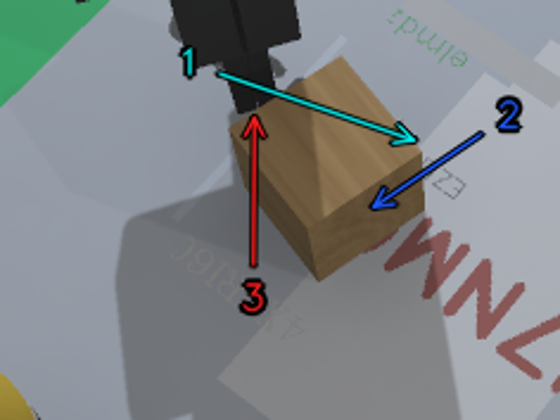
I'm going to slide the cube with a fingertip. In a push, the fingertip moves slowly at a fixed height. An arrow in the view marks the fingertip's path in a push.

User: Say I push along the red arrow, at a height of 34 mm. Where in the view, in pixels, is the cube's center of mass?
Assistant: (329, 170)

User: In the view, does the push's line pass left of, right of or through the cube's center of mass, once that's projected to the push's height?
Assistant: Left of it

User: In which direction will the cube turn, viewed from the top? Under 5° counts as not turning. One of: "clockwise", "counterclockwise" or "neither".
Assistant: clockwise
